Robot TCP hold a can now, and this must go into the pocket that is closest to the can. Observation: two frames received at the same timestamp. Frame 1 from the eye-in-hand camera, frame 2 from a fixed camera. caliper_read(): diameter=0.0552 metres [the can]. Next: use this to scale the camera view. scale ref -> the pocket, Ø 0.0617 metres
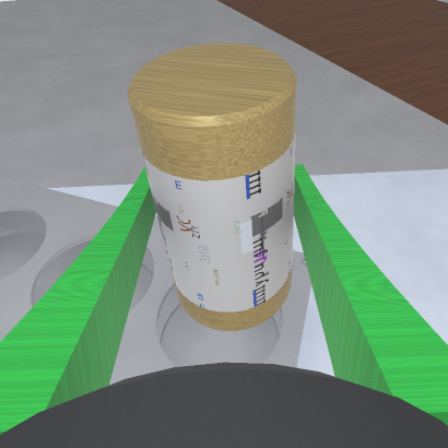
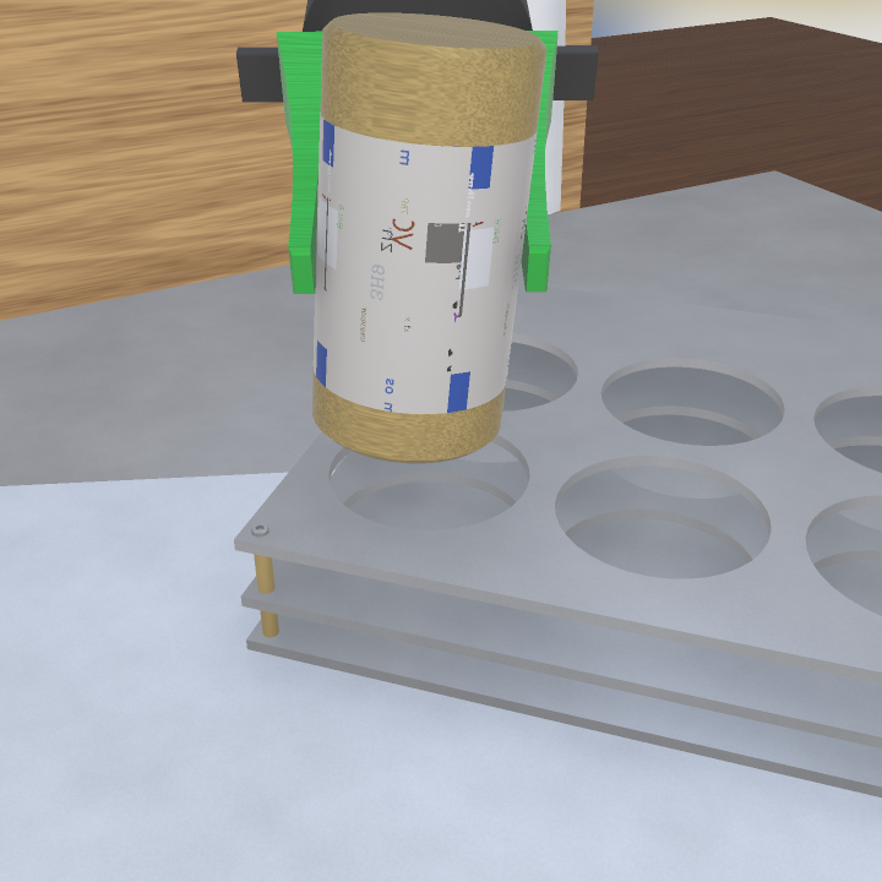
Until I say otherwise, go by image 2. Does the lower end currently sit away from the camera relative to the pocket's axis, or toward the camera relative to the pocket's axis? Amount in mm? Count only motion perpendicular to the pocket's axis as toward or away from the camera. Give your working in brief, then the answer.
Image 2: lower end at [406, 419], pocket at [429, 471]
Image 1: lower end at [234, 275], pocket at [220, 313]
Let g be the gap along the axis, d the offset away from image 2's camera, and s the offset to the right in image 2
s ≈ -6.6 mm
In image 2 it looks 15.1 mm out along the axis: 0.84 g + 0.54 d + 0.01 s = 15.1
In image 1 it looks 16.1 mm out along the axis: 0.54 g - 0.84 d + 0.01 s = 16.1
Solving: g = 21.5 mm, d = -5.4 mm
Answer: toward, 5.4 mm
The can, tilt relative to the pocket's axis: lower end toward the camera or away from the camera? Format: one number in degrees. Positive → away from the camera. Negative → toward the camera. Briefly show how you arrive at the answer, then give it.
If it were straight, the can would be seen about 60° from end-on
It's seen about 62° from end-on
Its rear end leans 62 - 60 = 2° away from the camera, so its lower end points toward the camera
Answer: -2
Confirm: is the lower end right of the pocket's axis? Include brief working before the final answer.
Lower end at [406, 419], pocket at [429, 471]
Gap along the axis ≈ 21.5 mm
Pushed straight in, it lands at [407, 481]
Its miss has a component of 21.6 px left
Scale that way ≈ 3.28 px/mm
Offset = 21.6 / 3.28 = 6.6 mm
Answer: no
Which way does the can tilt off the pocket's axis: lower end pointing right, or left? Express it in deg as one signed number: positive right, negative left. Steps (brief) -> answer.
Lower end at [406, 419]
50 mm back along its center line: [418, 256]
If it were straight, that would be at [403, 259]
The difference has a component of 15.4 px right
At about 3.71 px/mm, that's 15.4 / 3.71 = 4.2 mm
Its rear end leans asin(4.2 / 50) = 5° that way, so its lower end points left
Answer: -5
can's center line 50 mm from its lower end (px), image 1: [226, 201]
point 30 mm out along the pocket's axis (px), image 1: [220, 274]
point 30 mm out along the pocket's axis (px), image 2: [428, 385]
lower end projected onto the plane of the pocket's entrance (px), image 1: [233, 303]
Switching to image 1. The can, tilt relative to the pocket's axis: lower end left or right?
right
